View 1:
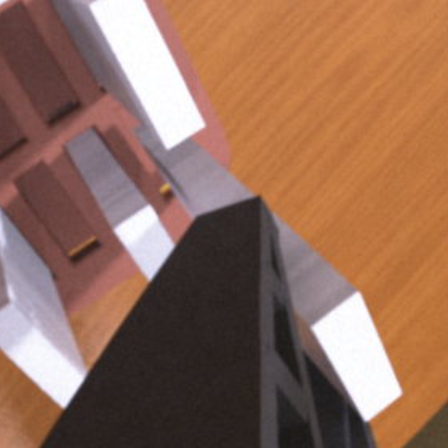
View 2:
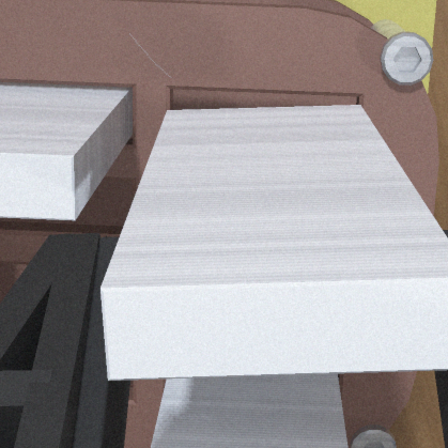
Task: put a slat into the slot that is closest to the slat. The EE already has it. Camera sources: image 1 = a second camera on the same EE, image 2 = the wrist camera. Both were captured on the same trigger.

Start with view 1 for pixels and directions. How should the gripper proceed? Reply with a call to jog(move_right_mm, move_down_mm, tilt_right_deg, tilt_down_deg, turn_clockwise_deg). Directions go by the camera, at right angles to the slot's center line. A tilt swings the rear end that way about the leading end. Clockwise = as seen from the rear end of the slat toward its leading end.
jog(-0.4, 0.0, -1, -2, 4)
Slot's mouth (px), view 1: (157, 150)
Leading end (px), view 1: (173, 164)
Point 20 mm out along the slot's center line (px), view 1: (192, 185)
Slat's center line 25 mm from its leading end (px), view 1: (228, 221)
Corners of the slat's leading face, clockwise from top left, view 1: (130, 129), (158, 109), (212, 195), (187, 213)
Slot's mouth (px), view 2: (263, 122)
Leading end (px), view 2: (264, 133)
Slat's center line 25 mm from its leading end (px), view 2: (270, 184)
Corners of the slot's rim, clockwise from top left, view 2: (169, 89), (359, 97), (355, 154), (169, 147)
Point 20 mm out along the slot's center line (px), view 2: (262, 156)
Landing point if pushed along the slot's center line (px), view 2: (265, 119)
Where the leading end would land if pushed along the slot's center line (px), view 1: (159, 149)
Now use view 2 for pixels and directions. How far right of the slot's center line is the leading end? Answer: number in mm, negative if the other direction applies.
+0.2
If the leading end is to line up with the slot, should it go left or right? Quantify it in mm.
0.2 mm left
